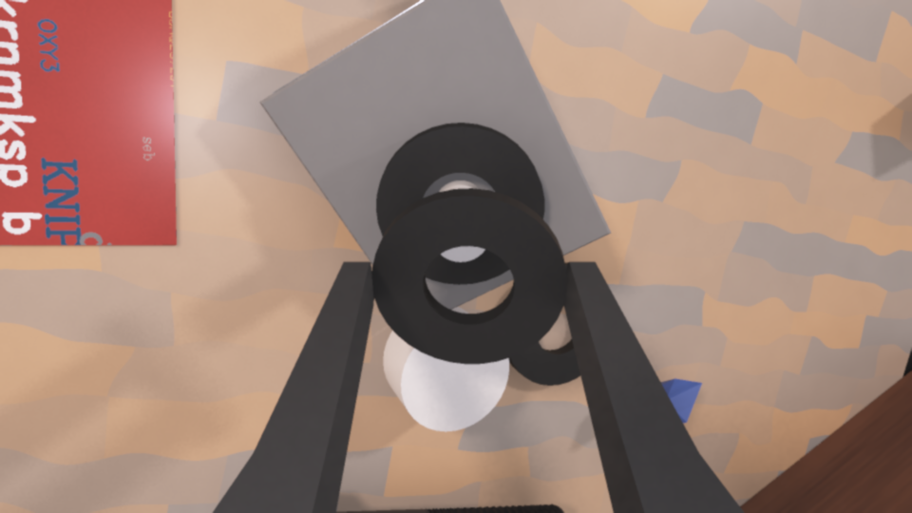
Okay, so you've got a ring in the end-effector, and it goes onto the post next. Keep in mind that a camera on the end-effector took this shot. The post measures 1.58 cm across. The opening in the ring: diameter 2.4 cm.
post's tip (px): (460, 236)
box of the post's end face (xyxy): [432, 209, 489, 261]
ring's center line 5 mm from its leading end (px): (468, 286)
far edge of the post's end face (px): (461, 261)
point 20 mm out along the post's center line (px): (461, 269)
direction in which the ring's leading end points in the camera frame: [0.06, -0.47, 0.88]
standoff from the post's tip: 7 mm
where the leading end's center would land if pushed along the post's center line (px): (468, 265)
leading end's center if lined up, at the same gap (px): (461, 246)
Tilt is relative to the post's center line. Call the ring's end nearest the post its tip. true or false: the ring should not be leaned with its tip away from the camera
false
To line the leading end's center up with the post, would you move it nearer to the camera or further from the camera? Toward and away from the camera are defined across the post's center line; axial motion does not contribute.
nearer
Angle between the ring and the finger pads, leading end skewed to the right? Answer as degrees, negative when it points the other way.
+4
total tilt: 4°
